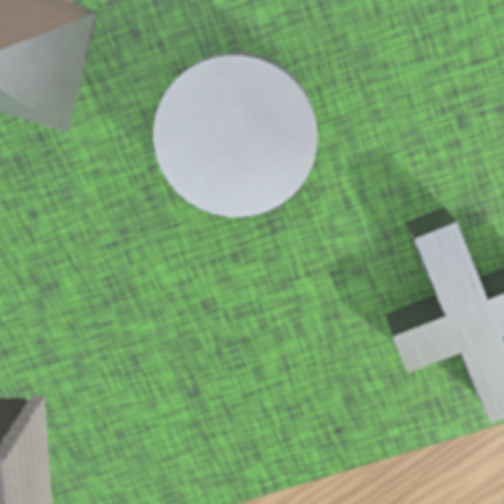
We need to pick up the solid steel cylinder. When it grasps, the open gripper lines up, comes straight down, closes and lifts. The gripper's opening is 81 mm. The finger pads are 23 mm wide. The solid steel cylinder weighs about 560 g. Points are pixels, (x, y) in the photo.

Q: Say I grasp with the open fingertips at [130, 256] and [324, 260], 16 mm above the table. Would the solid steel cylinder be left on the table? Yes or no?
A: Yes
